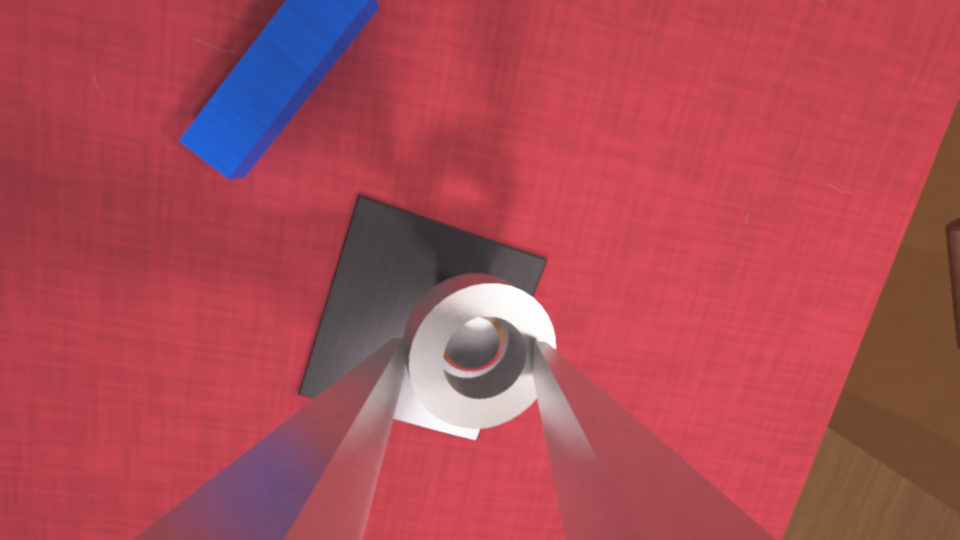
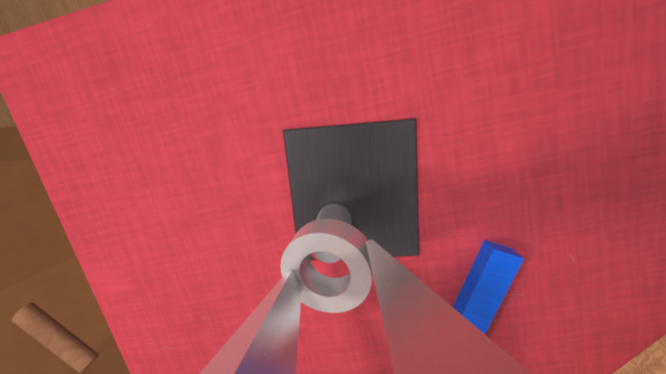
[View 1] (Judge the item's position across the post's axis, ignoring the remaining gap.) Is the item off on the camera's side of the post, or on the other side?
the camera's side
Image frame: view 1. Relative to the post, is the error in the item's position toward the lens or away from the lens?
Toward the lens
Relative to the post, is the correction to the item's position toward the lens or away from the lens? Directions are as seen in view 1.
Away from the lens
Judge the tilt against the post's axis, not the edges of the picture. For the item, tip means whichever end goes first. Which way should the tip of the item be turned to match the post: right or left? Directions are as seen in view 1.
Right
